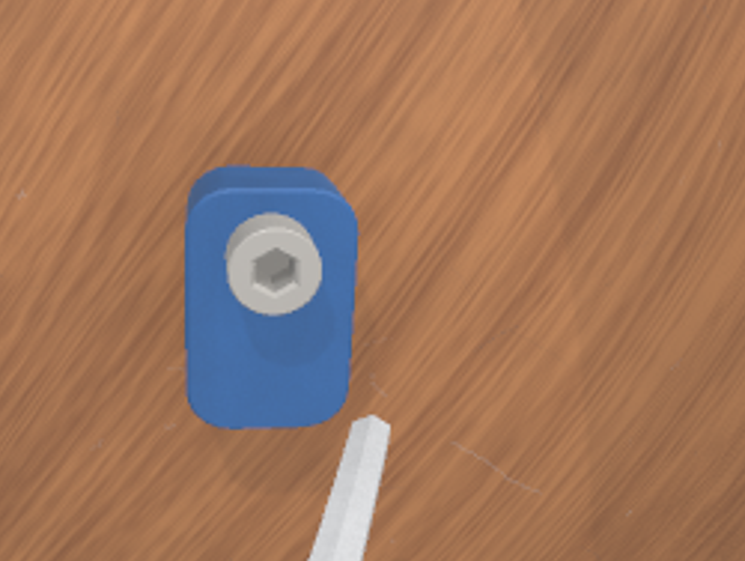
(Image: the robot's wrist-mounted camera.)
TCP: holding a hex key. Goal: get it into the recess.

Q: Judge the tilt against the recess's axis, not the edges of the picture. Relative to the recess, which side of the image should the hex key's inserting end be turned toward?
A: Left
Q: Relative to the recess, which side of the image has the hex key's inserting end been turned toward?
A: Right
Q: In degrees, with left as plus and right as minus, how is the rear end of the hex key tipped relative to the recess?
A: +20°
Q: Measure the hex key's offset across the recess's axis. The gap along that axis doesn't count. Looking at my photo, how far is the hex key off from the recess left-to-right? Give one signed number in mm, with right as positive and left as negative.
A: +6.8 mm
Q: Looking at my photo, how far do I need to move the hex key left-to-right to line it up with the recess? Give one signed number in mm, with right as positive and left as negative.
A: -6.8 mm
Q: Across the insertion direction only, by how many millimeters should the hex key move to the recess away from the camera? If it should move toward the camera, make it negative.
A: -32.1 mm
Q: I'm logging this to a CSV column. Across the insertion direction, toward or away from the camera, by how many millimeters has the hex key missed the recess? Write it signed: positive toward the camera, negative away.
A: -32.1
